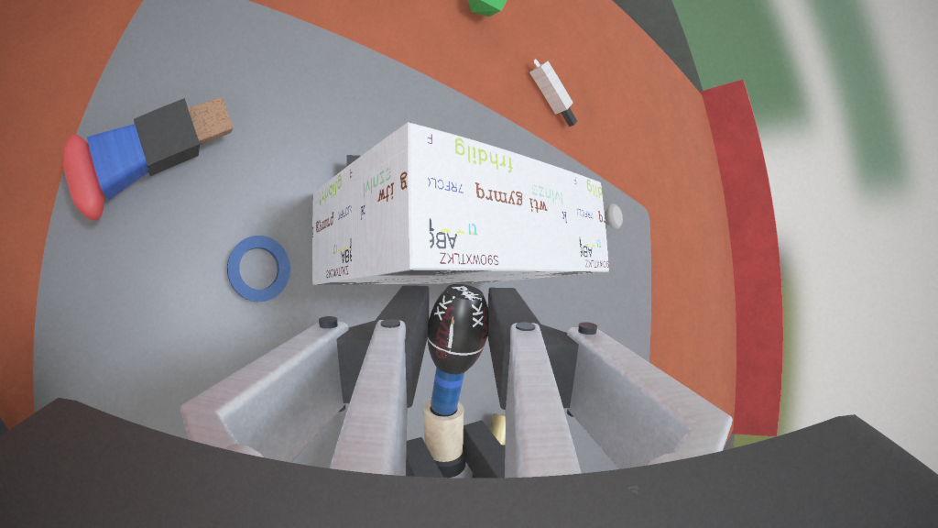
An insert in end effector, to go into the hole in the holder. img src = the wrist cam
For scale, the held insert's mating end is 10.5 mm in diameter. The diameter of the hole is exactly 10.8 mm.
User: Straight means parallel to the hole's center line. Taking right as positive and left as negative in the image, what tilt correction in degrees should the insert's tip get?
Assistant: 8°
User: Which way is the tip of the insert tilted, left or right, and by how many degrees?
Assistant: Left, 8 degrees
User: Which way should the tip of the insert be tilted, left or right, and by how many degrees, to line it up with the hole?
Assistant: Right, 8 degrees
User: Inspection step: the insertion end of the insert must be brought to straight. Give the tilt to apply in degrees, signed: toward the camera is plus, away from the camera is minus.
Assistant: 5°
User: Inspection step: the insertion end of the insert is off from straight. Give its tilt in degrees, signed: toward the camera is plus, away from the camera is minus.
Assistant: -5°
